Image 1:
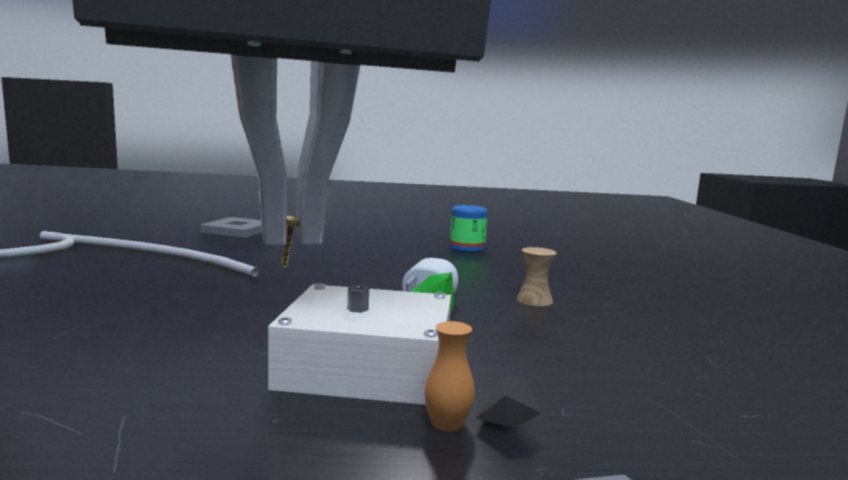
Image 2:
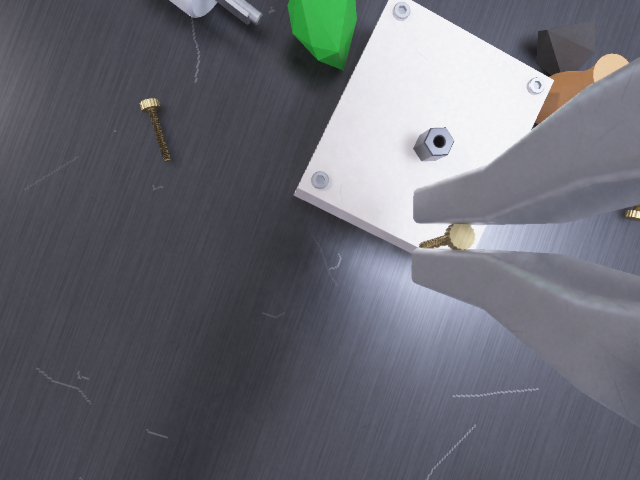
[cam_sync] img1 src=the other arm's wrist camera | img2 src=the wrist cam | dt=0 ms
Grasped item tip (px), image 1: [283, 265]
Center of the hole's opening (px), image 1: [358, 287]
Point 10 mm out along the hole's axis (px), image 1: [359, 267]
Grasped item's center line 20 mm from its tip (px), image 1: [291, 224]
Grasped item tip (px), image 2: [423, 246]
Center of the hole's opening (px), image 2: [439, 141]
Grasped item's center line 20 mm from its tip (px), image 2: [456, 237]
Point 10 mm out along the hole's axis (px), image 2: [452, 134]
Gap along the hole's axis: 9.8 mm
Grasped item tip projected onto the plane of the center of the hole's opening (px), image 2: [412, 245]
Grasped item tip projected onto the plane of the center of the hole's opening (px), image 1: [283, 286]
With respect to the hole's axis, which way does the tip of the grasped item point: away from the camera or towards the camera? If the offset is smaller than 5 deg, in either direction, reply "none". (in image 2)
Towards
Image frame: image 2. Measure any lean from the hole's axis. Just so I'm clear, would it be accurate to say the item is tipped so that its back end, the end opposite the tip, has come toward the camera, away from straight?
No
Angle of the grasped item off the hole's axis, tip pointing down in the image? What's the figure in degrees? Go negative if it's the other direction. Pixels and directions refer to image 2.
7
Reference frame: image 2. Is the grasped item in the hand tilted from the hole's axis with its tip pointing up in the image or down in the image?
Down
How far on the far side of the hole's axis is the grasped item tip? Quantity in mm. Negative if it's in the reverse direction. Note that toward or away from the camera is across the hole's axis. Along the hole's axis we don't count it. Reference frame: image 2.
-16.8
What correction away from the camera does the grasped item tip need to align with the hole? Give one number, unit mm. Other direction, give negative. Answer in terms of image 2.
16.8
